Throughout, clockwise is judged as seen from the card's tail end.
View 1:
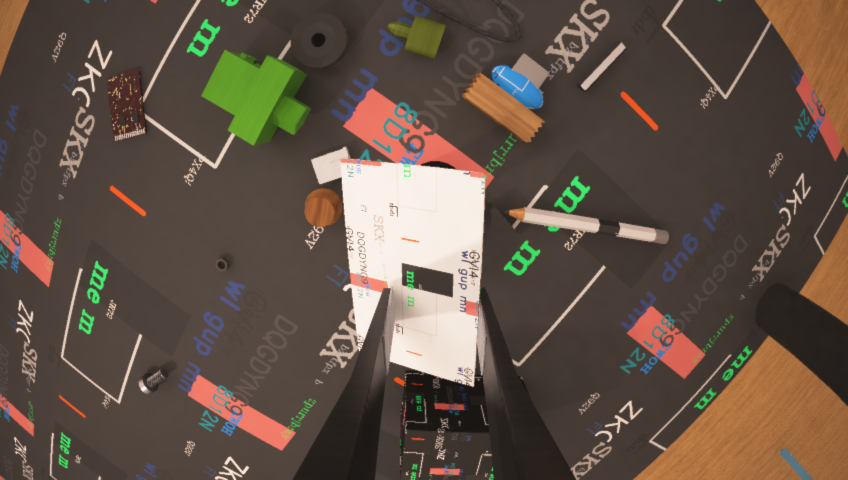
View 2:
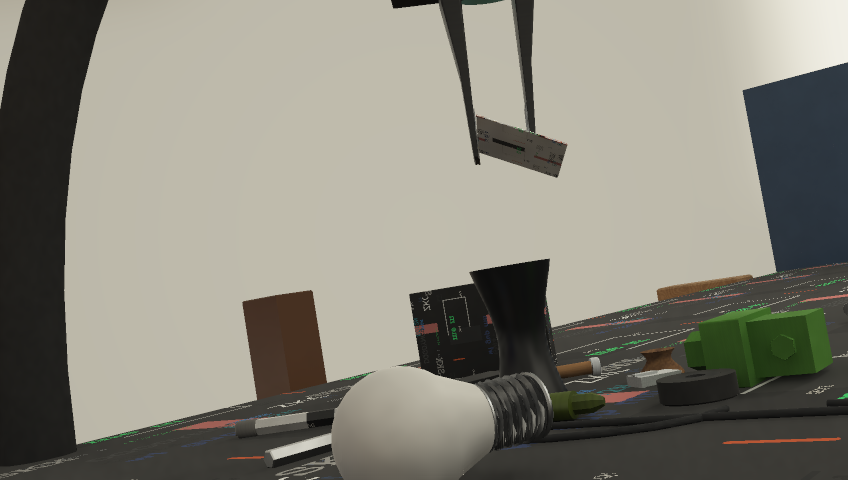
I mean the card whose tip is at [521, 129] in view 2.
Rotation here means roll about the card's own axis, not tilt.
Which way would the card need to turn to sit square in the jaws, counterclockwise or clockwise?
clockwise
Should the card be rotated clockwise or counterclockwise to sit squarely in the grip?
clockwise
